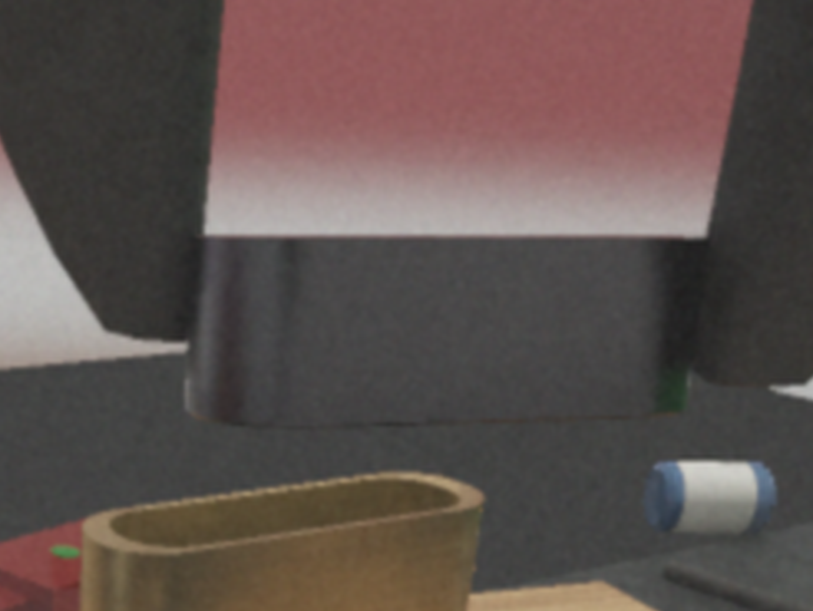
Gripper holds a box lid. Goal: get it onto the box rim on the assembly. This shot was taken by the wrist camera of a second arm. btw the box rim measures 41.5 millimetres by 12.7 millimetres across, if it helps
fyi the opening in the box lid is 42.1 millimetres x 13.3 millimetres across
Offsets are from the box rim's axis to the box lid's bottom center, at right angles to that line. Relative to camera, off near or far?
Far
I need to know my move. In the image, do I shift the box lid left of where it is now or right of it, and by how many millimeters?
Left of it, 12 mm
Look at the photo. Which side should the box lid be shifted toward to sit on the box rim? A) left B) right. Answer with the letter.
A
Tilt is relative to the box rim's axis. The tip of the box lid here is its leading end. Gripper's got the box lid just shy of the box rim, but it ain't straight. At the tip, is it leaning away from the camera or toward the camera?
Toward
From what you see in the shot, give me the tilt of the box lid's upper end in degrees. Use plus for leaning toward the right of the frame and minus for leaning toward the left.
-1.9°
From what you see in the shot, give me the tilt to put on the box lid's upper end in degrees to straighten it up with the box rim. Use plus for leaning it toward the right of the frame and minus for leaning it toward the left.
1.9°
